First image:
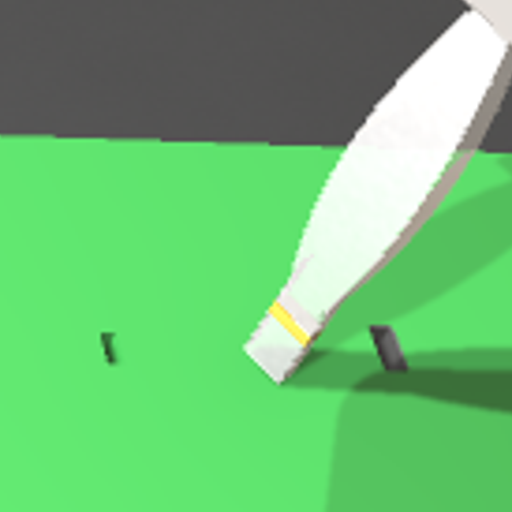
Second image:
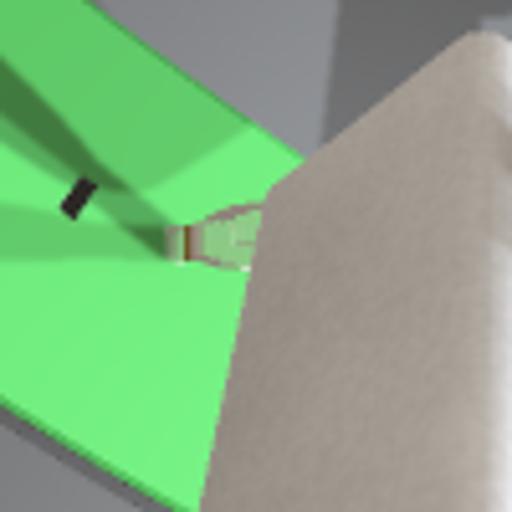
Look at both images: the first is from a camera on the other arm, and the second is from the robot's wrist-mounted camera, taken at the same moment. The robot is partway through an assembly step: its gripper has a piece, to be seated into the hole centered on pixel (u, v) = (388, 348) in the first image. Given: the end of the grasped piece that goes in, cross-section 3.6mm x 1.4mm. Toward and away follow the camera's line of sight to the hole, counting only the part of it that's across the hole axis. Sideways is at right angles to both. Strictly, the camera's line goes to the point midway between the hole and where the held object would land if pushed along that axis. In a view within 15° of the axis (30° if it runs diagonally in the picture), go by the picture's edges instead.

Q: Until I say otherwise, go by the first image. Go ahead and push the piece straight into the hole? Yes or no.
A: No. Swing the piece's tail end 3° away from the camera, pivoting on its tip. Twist it 31° clockwise, as seen from its tail end. Move the piece 7 mm right and 8 mm away from the camera. Then guide it straight in.
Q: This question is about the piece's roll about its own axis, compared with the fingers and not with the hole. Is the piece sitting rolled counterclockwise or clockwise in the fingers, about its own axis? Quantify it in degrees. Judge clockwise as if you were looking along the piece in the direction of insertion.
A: Counterclockwise, 31°
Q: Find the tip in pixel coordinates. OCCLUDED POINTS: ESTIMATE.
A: (266, 363)
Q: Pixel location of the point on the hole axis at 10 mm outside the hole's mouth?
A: (452, 258)
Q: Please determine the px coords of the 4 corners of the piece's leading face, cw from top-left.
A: (243, 349), (256, 341), (289, 377), (277, 385)
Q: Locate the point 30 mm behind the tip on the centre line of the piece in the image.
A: (473, 59)
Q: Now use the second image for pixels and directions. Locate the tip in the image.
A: (173, 244)
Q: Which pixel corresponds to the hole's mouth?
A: (78, 197)
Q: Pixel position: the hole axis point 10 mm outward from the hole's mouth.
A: (107, 196)
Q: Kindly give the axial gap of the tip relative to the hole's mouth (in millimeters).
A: 0 mm
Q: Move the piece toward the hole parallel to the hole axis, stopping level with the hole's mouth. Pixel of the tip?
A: (172, 244)
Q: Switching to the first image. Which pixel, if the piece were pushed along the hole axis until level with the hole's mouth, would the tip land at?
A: (265, 365)
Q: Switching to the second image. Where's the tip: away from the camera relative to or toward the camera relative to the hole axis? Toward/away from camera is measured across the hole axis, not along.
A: Away
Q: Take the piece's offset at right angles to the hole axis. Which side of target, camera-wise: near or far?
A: Far.
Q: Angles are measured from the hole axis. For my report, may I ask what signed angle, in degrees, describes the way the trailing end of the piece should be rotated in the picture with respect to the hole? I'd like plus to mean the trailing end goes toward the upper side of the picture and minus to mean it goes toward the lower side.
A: -3°
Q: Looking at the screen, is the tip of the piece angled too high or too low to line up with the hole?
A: Too low
